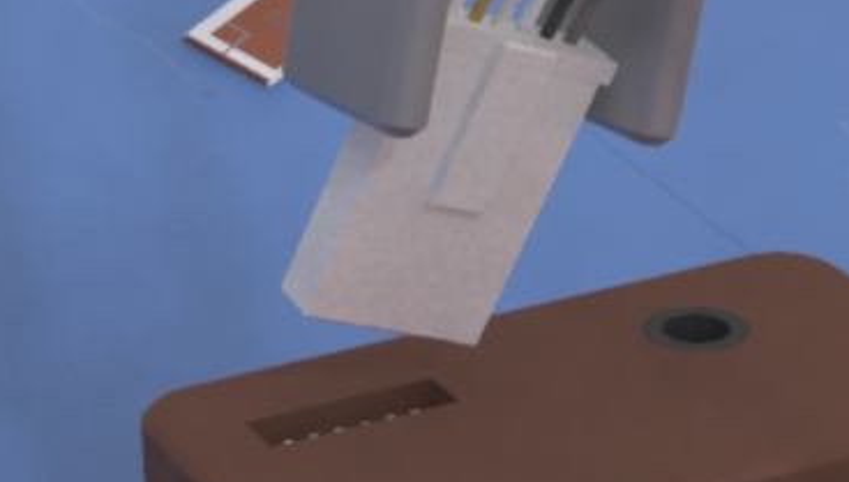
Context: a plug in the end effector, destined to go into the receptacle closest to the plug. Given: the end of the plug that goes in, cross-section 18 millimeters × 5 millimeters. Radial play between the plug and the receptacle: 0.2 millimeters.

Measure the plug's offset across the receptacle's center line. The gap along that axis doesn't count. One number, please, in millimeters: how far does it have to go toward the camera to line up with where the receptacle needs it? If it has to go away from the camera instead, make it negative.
+1.2 mm
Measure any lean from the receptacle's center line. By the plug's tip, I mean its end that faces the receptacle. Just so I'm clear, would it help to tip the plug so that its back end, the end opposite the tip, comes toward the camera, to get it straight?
Yes
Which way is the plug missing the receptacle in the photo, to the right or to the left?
It's missing it to the right.
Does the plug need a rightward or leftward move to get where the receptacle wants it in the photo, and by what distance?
Leftward, 2.3 mm
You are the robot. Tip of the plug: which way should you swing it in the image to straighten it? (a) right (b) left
a
